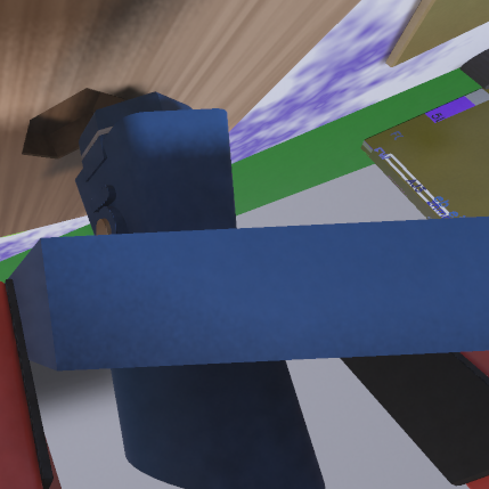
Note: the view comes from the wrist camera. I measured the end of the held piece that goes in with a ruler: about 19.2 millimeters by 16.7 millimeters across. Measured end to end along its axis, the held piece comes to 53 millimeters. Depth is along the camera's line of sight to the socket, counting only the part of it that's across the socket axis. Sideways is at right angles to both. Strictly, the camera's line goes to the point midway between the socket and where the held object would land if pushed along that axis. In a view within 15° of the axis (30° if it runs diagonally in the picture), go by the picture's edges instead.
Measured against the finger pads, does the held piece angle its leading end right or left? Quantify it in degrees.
right, 1°
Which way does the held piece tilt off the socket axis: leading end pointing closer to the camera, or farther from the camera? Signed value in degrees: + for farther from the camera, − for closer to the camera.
0
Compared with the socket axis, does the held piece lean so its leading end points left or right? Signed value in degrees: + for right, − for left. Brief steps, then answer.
Leading end at [130, 122]
50 mm back along its center line: [205, 438]
If it were straight, that would be at [320, 433]
The difference has a component of 108.7 px left
At about 8.83 px/mm, that's 108.7 / 8.83 = 12.3 mm
Its tail end leans asin(12.3 / 50) = 14° that way, so its leading end points right
=> 14
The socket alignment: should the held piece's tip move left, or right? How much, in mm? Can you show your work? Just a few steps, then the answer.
Leading end at [130, 122], socket at [70, 128]
Gap along the axis ≈ 2.9 mm
Pushed straight in, it lands at [123, 110]
Its miss has a component of 55.0 px right
Scale that way ≈ 5.83 px/mm
Offset = 55.0 / 5.83 = 9.4 mm
=> left, 9.4 mm
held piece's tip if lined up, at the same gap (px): [76, 140]
